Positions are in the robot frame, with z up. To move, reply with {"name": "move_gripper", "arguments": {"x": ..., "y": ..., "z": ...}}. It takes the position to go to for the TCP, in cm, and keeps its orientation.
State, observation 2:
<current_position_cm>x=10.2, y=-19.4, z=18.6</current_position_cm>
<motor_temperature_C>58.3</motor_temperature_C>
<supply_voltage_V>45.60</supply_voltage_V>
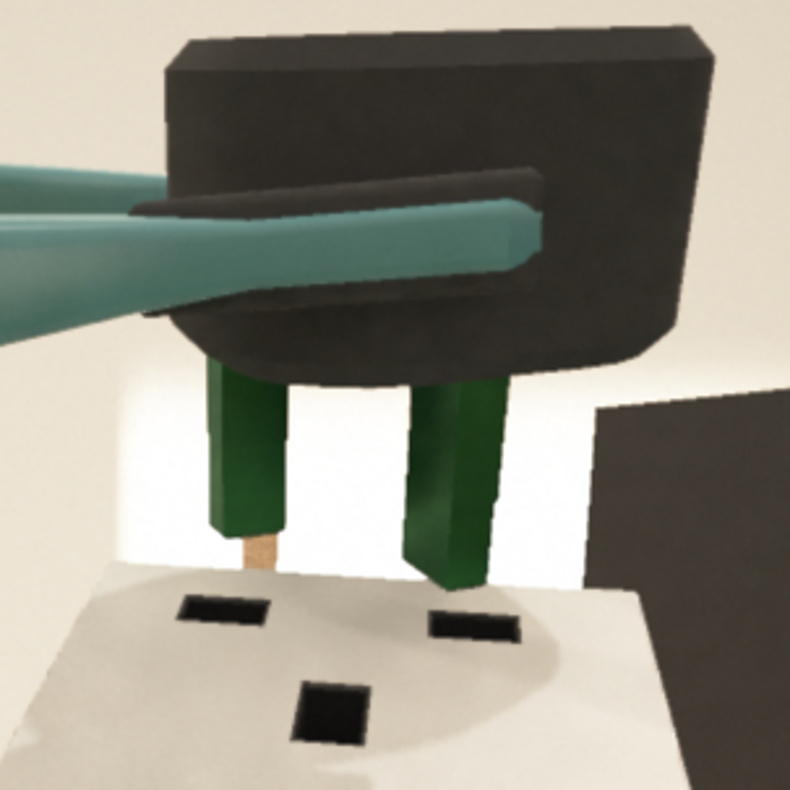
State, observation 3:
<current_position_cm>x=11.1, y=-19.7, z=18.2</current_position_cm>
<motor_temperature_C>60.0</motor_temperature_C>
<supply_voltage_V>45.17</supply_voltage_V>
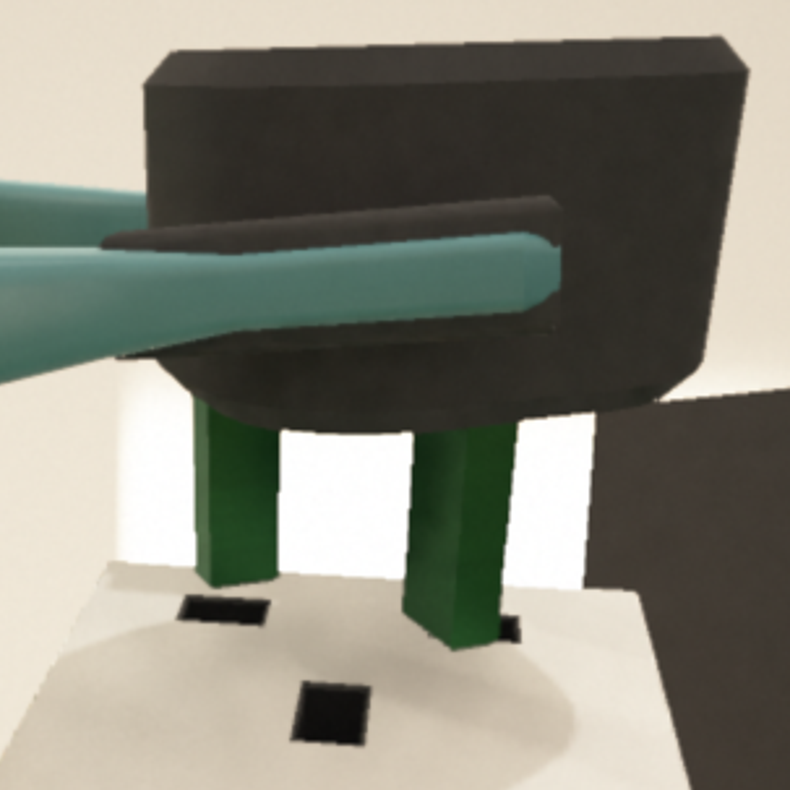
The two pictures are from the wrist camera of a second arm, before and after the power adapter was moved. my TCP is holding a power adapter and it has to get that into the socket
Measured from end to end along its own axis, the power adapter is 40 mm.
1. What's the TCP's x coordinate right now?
11.1 cm
